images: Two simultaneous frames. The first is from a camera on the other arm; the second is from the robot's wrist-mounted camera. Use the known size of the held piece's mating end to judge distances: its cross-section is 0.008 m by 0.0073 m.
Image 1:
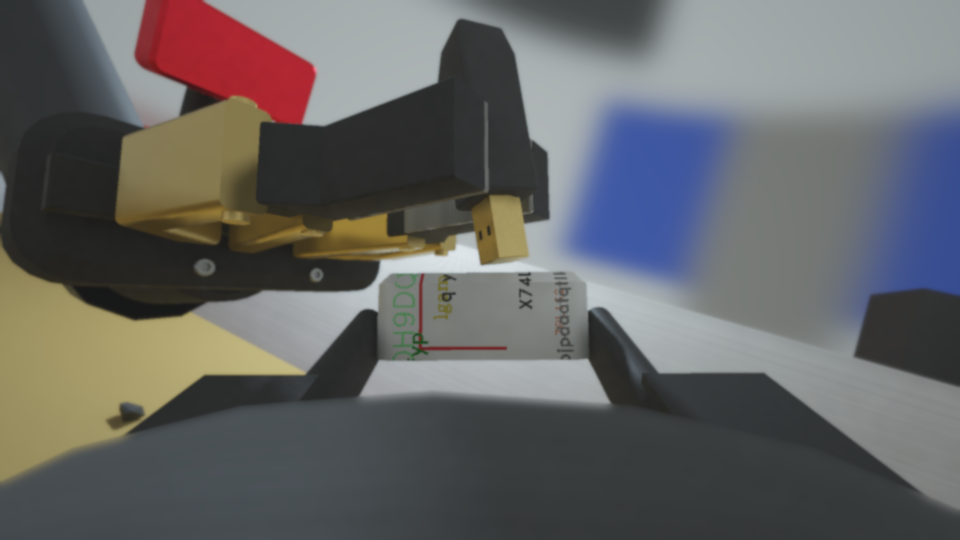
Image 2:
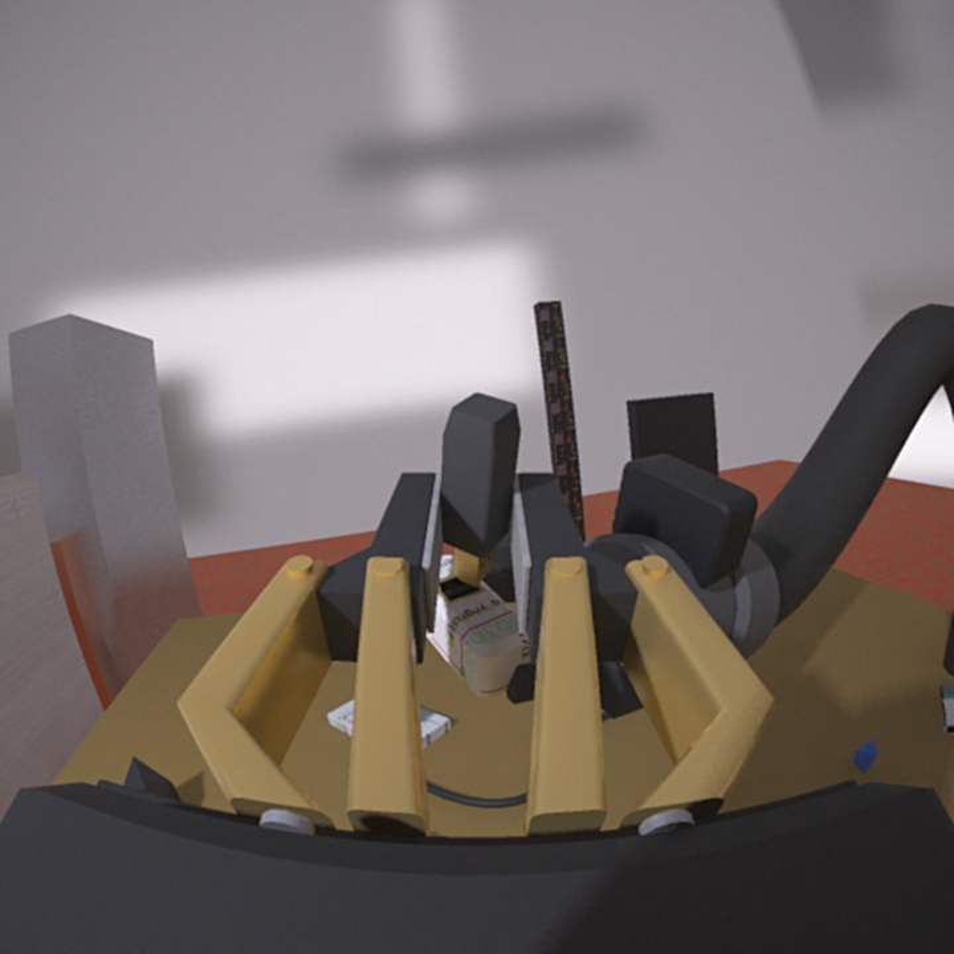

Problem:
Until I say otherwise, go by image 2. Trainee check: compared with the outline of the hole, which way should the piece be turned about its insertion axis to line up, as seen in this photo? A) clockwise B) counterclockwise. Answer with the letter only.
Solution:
A
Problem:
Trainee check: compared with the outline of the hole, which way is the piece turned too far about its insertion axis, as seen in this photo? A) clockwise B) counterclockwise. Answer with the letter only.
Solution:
B
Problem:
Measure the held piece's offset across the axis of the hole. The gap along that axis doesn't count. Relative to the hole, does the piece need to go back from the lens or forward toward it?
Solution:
Forward toward the lens, 3.1 mm.
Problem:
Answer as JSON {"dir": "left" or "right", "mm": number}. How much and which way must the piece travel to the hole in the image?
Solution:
{"dir": "left", "mm": 3.6}
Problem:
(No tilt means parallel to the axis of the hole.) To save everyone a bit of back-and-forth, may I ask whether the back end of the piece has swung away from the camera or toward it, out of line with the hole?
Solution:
Toward
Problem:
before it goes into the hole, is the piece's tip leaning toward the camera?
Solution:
no
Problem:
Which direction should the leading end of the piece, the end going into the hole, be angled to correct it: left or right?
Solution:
right
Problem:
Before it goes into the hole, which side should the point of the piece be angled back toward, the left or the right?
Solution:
It should be angled back toward the right.
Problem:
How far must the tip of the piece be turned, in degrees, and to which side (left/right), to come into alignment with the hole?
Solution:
4 degrees, right
